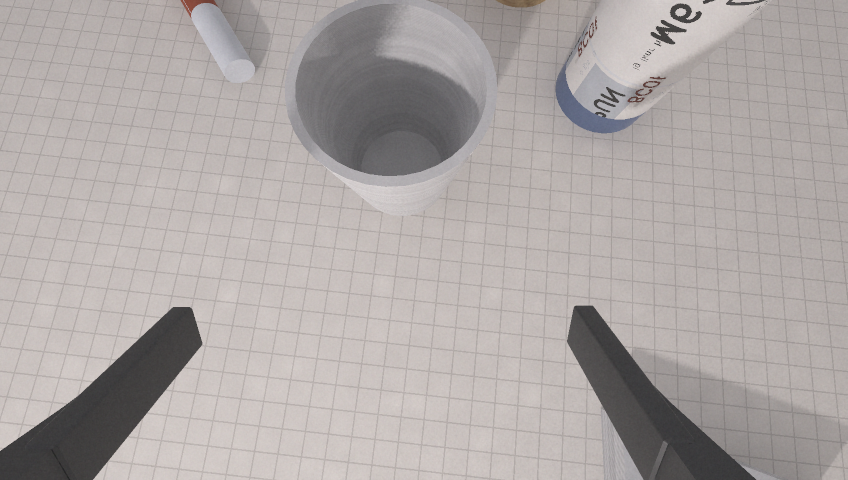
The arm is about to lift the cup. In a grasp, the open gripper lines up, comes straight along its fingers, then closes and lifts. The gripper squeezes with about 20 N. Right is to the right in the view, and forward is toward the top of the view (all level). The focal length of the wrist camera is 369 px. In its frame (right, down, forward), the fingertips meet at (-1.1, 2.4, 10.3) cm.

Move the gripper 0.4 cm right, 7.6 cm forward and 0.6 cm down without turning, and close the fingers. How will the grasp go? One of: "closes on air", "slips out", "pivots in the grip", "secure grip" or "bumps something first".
secure grip

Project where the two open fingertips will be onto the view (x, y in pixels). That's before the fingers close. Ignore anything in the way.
(247, 89) and (556, 90)

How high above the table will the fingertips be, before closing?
7.5 cm

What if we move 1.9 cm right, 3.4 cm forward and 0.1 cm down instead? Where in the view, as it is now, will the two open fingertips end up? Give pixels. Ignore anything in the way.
(279, 208) and (621, 208)

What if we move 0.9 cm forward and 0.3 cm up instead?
(195, 291) and (572, 289)
